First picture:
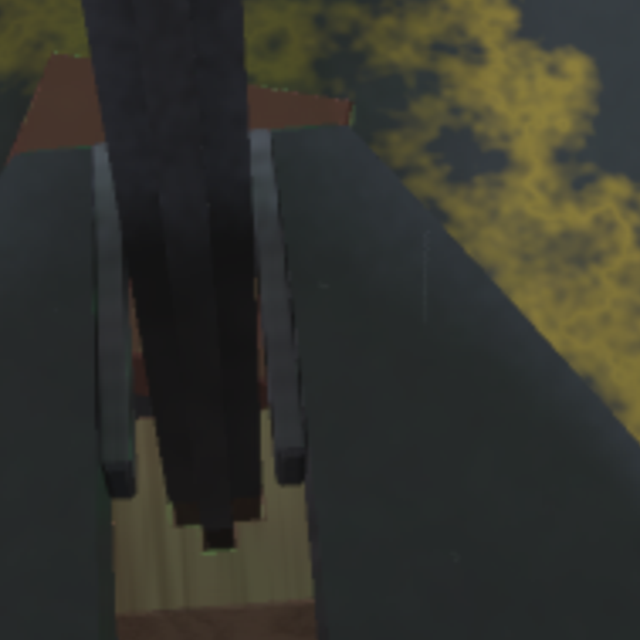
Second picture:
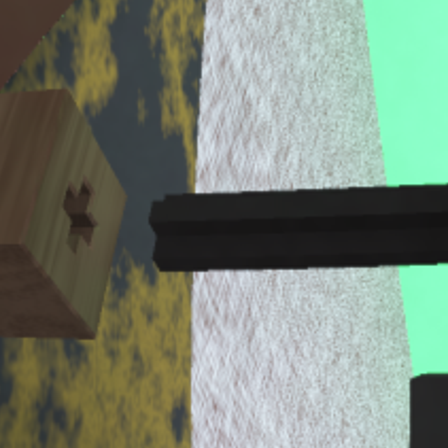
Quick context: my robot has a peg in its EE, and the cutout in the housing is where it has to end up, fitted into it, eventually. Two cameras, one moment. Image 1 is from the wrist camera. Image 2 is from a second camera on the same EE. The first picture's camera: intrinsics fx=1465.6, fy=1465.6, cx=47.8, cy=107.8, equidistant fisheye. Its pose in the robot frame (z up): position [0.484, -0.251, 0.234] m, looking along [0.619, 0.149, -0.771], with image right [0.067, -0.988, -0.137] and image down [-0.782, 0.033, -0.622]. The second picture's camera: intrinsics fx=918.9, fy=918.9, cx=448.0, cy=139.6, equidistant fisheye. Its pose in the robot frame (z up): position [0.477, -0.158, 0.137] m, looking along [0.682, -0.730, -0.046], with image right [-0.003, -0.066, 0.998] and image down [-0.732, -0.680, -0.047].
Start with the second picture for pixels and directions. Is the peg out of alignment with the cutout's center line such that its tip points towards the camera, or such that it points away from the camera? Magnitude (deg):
0°
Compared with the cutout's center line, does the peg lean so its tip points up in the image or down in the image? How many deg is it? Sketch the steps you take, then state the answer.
Tip at (162, 232)
30 mm back along its center line: (398, 225)
If it were straight, that would be at (398, 225)
The difference has a component of 0.0 px down in the image
At about 8.32 px/mm, that's 0.0 / 8.32 = 0.0 mm
Its back end leans asin(0.0 / 30) = 0° that way
Answer: 0°
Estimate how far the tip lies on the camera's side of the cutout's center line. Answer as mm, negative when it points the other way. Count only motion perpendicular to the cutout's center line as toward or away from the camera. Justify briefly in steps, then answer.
The second picture: tip at (162, 232), cutout at (81, 216)
The first picture: tip at (214, 486), cutout at (216, 507)
Let g be the gap along the axis, d the offset away from the second picture's camera, and s the offset downward in the second picture
s ≈ 2.3 mm
In the second picture it looks 10.3 mm out along the axis: 0.9 g + 0.43 d = 10.3
In the first picture it looks 0.0 mm across the axis (right is positive): 0.84 d + 0.54 s = 0.0
Solving: g = 12.2 mm, d = -1.5 mm
Answer: 1.5
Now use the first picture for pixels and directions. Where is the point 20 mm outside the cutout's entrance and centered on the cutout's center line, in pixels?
(209, 428)
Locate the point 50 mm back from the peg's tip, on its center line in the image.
(186, 208)
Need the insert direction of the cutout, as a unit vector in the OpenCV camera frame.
[0.14, 0.62, 0.77]
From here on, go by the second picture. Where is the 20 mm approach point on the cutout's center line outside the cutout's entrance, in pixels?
(224, 212)
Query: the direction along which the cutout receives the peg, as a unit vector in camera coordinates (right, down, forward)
[-1.00, 0.05, 0.05]
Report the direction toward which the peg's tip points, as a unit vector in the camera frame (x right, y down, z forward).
[-1.00, 0.05, 0.05]
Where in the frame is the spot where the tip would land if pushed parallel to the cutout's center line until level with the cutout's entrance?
(76, 234)
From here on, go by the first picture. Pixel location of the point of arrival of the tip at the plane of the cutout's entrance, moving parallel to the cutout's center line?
(218, 530)
